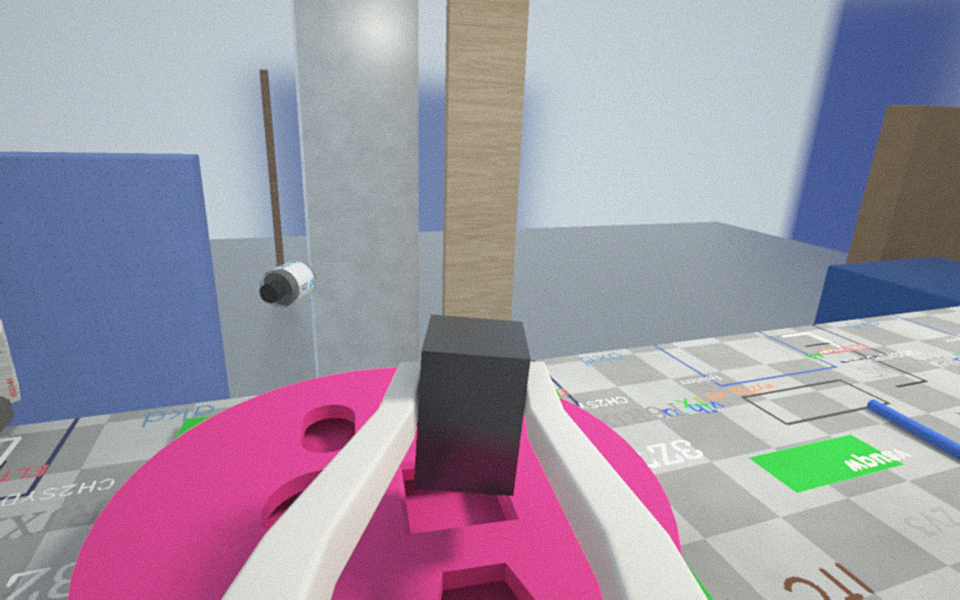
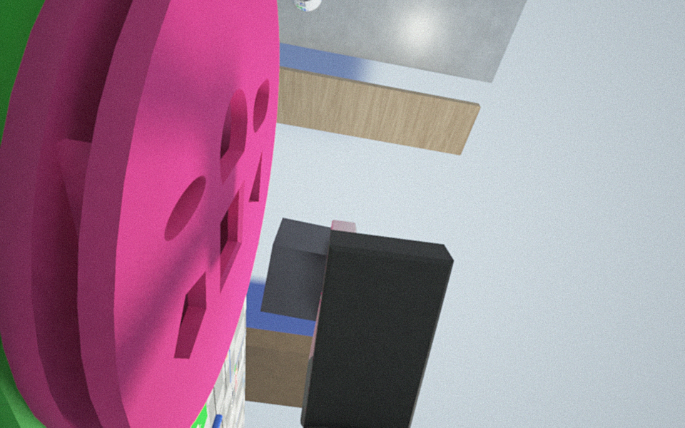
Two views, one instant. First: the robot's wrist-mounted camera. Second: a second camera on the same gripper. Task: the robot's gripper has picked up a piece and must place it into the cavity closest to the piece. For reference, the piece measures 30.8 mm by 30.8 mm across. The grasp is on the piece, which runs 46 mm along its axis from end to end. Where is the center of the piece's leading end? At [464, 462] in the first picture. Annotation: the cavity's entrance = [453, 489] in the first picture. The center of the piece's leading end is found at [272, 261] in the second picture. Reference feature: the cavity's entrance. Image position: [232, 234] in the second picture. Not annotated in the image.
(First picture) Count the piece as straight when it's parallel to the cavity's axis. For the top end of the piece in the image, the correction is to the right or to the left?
left
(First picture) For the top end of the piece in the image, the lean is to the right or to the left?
right
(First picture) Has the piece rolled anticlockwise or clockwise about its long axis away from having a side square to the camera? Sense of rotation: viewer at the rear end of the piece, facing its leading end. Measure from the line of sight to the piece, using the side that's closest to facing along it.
Anticlockwise
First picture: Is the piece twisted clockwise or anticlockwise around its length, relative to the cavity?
Clockwise
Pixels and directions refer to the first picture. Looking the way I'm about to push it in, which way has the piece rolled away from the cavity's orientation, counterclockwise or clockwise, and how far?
Clockwise, 13°.
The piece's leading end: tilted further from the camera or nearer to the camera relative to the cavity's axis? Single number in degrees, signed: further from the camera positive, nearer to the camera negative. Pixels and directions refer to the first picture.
-1
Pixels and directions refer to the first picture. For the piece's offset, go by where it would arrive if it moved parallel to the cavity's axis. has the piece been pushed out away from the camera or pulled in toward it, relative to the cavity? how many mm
pulled in toward the camera, 12.9 mm
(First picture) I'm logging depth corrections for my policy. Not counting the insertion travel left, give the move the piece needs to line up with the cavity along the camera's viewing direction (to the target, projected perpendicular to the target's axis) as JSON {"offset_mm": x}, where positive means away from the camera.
{"offset_mm": 12.9}
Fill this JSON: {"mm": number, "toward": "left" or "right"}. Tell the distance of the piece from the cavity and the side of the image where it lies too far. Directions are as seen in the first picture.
{"mm": 3.8, "toward": "right"}
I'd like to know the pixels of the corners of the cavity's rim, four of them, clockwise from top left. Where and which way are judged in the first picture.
[401, 465], [488, 456], [512, 515], [410, 529]
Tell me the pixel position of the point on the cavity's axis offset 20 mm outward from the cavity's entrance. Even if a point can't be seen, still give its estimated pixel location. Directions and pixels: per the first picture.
[454, 442]
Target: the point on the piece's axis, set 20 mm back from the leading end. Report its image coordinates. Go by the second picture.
[316, 270]
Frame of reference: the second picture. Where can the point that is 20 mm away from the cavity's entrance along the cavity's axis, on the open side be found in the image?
[275, 241]
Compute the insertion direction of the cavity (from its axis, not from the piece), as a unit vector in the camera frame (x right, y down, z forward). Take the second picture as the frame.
[-0.98, -0.16, -0.07]
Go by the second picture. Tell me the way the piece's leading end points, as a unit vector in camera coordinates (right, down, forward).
[-0.97, -0.20, -0.10]
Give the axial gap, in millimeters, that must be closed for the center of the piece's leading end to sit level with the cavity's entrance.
20.8 mm
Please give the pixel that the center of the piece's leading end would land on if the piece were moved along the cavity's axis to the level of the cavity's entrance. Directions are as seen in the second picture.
[224, 254]
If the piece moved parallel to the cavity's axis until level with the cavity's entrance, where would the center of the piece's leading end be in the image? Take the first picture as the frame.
[463, 513]
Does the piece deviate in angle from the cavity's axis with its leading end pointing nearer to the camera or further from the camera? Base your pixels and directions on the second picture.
Nearer
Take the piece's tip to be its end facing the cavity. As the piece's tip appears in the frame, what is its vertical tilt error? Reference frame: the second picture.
Tip tilted up
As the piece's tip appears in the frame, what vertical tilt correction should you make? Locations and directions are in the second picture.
Tip tilted down
